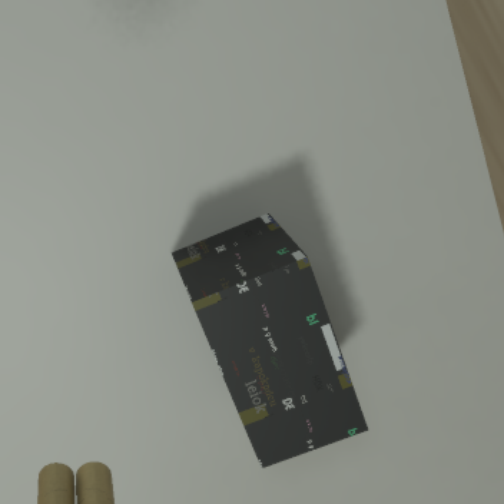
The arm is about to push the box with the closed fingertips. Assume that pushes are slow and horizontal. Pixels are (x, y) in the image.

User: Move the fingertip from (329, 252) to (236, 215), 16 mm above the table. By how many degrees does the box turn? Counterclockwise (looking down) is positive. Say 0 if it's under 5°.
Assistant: 23
